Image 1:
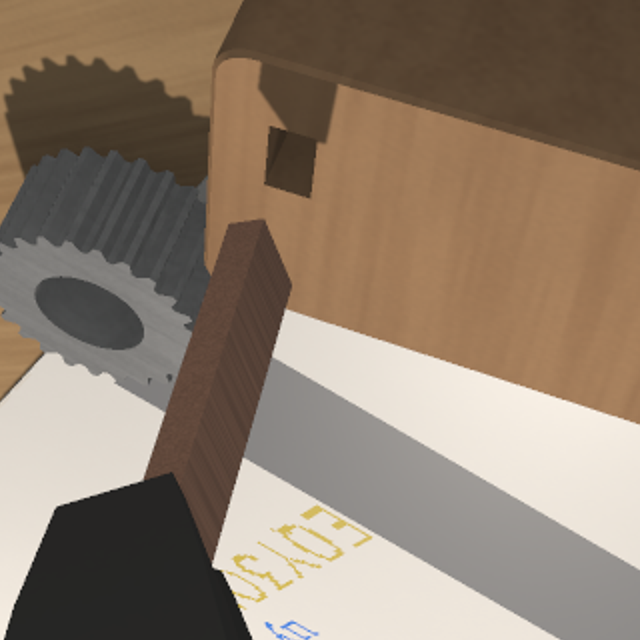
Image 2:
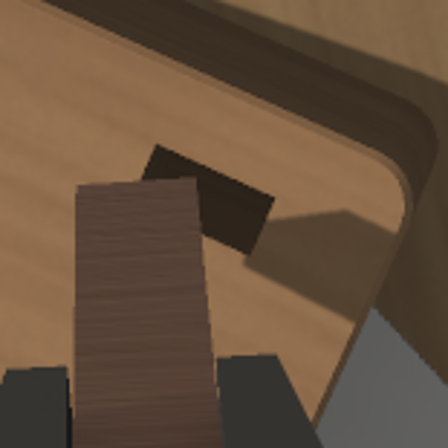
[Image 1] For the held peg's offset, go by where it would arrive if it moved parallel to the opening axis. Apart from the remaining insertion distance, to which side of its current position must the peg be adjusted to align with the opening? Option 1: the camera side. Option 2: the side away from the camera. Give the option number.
1

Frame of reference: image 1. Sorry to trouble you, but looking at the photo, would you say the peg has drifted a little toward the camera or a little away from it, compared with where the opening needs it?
away

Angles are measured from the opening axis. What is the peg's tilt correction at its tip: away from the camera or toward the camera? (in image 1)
The tip needs 15.5° toward the camera.

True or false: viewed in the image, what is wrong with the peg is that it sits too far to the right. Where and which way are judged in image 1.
True

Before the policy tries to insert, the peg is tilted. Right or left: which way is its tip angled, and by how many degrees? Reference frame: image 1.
Left, 4.3 degrees

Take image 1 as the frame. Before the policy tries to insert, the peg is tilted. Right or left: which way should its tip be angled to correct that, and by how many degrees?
Right, 4.3 degrees

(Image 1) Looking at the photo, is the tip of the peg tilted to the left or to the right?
To the left.

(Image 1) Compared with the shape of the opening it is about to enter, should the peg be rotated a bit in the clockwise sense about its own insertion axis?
Yes

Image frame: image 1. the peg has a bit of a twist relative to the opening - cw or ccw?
ccw
